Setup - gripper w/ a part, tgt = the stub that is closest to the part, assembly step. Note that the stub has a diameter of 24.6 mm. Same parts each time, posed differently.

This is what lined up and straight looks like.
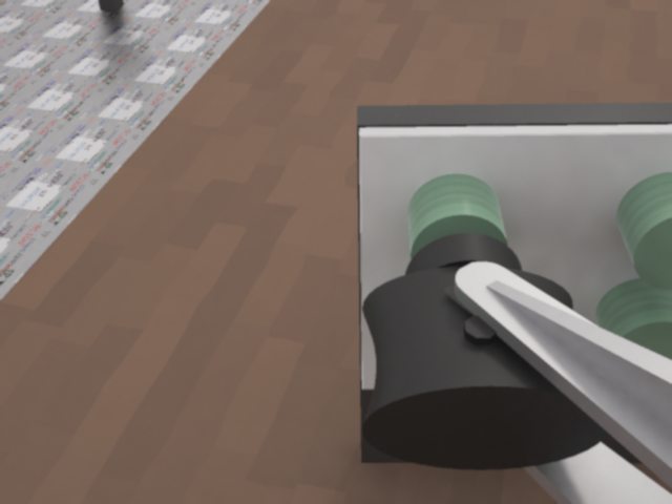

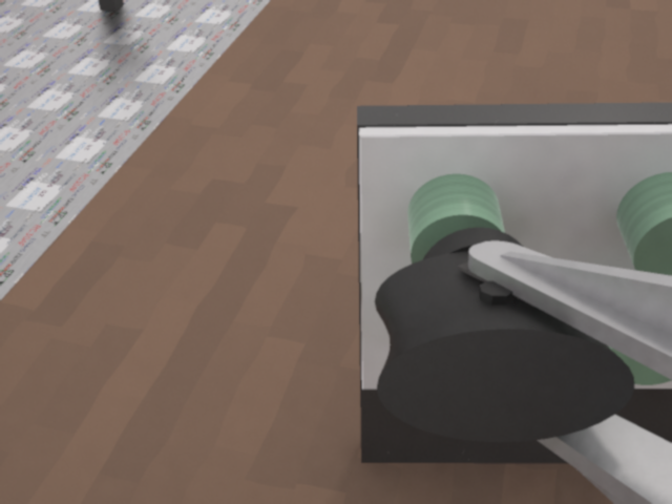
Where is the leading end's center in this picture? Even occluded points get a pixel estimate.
(475, 281)

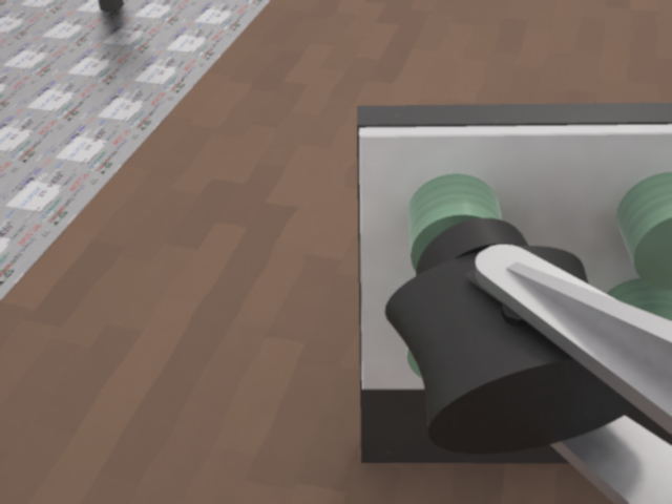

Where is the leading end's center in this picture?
(471, 264)

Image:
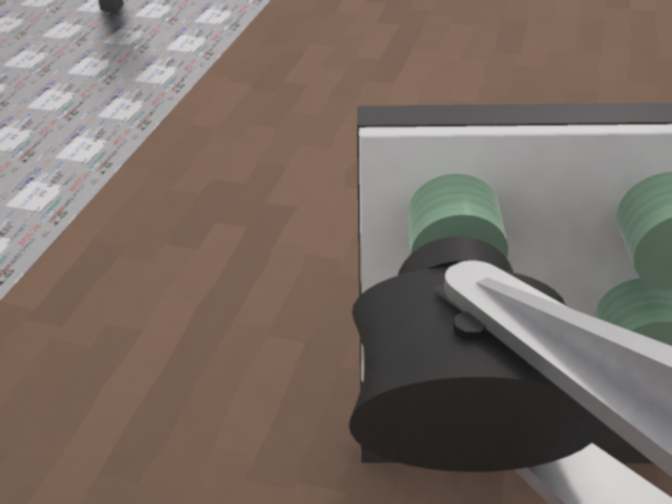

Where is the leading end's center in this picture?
(454, 286)

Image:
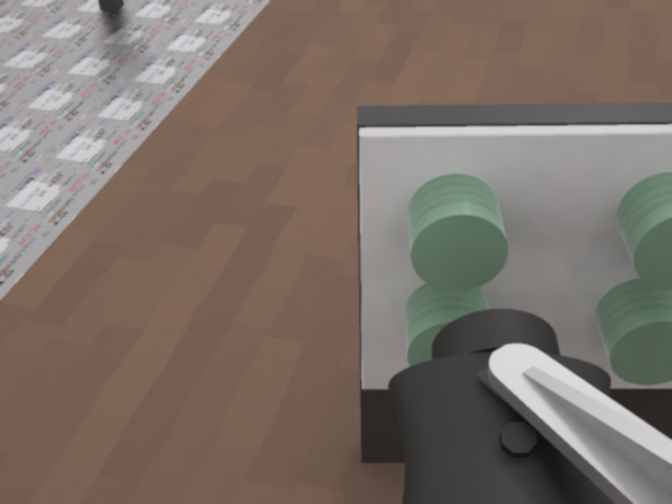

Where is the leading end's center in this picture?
(493, 346)

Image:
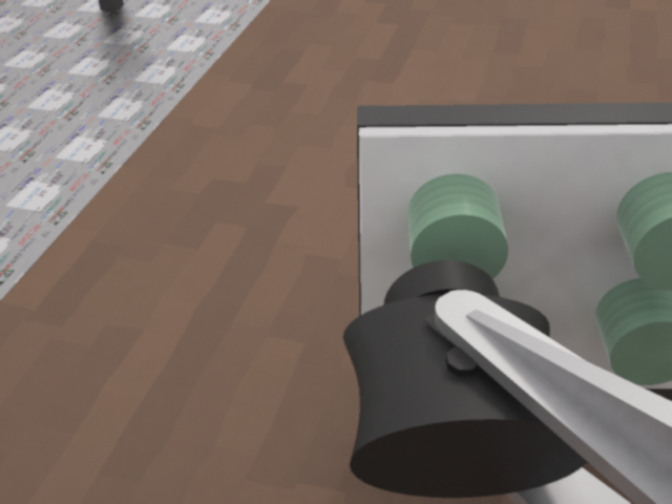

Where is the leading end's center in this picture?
(441, 304)

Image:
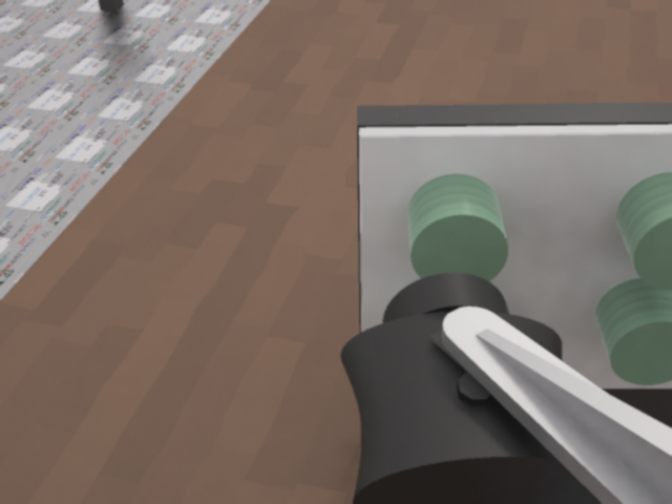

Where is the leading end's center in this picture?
(444, 317)
